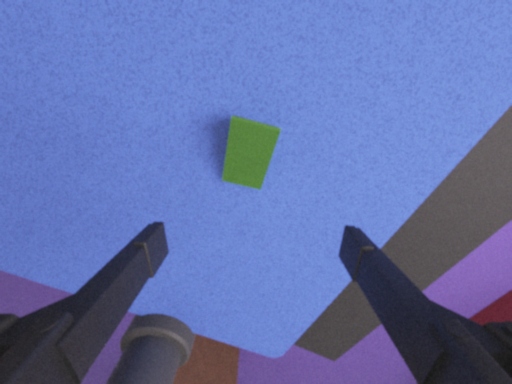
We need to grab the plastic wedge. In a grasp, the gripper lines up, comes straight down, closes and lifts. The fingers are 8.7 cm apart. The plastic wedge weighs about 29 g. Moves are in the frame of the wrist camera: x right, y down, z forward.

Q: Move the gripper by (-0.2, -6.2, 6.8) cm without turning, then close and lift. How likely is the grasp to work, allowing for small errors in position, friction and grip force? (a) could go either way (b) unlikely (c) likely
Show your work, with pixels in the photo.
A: Open fingertips: (201, 145) and (304, 147)
Their height above the table: 0.9 cm
Way in: clear.
The fingers overlap it by 1.4 cm from their tips.
Width at the pads: 4.1 cm
Once gripped, the pads press on it about 10° from head-on.
Weight: about 29 g
Center of mass: (250, 147), 0.2 cm horizontally from the middle of where it's gripped
The pads can hold that.
Answer: c
